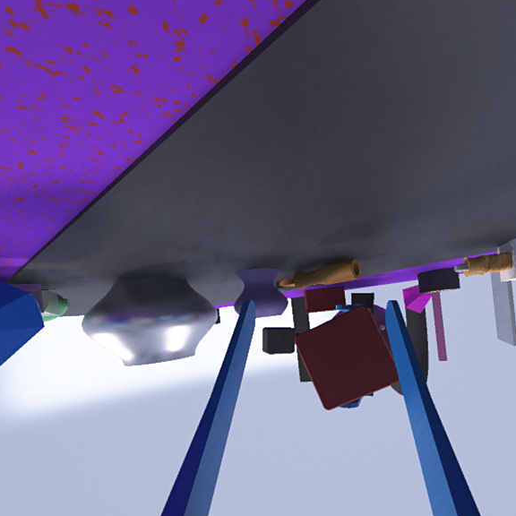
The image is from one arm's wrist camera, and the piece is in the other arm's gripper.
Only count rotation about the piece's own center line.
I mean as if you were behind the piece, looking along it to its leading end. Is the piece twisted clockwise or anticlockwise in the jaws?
Clockwise
